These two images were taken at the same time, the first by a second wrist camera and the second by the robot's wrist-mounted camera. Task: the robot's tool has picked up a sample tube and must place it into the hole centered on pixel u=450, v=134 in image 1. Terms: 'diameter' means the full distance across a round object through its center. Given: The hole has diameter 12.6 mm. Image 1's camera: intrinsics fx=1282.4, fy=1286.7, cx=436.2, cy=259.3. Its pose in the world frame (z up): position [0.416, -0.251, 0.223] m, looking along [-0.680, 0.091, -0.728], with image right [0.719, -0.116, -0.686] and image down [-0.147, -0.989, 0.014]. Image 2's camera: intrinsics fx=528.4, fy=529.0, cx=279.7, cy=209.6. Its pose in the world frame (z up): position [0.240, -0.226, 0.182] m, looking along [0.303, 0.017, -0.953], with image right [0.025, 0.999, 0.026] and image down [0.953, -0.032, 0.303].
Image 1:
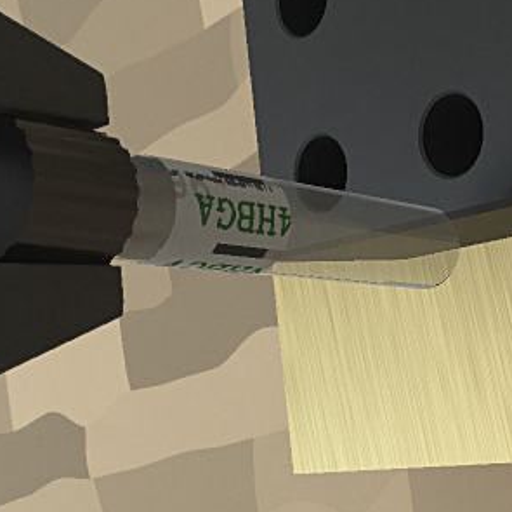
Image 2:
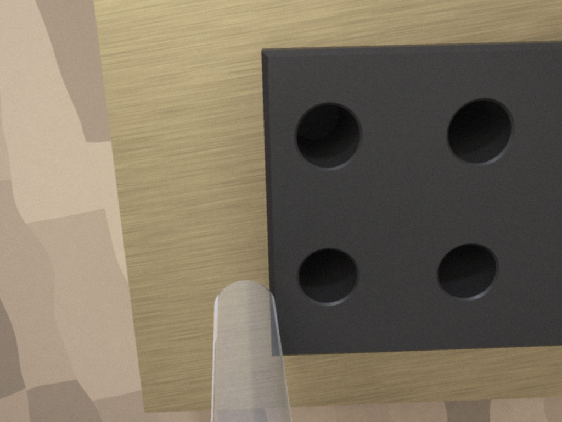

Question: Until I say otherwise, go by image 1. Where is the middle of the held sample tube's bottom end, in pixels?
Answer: [429, 248]
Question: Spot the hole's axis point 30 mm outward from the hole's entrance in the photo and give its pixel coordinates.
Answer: [299, 122]
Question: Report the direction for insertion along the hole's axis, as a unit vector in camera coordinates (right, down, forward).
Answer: [0.69, -0.01, 0.73]
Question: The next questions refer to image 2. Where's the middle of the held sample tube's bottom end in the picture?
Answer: [244, 303]
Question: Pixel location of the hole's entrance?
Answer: [328, 277]
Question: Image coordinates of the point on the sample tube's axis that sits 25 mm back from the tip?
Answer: [250, 398]
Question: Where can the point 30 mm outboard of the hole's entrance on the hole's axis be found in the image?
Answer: [349, 357]
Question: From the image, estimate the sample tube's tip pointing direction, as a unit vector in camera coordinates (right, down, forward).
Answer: [-0.09, -0.44, 0.89]
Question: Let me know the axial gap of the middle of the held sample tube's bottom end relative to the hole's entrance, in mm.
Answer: 8.6 mm
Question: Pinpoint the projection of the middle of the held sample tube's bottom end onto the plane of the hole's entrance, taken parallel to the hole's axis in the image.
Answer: [246, 284]
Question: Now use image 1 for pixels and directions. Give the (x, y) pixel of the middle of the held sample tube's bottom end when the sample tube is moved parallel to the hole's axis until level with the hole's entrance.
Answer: [468, 248]
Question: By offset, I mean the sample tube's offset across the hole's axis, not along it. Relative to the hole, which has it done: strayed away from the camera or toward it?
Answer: toward
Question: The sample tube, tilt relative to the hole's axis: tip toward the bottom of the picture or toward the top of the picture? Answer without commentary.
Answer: down
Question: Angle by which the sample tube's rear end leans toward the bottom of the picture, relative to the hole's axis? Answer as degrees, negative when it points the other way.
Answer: -5
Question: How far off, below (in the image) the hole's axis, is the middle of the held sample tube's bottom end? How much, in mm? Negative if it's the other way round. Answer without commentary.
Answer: 17.0
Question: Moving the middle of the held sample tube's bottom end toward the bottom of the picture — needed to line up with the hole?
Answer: no
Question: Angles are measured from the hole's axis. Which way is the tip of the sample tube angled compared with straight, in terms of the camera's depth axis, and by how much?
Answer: Away from the camera, 8°
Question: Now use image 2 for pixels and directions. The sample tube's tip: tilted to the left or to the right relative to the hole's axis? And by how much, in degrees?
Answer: left, 3 degrees
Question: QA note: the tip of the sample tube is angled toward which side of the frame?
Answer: Left
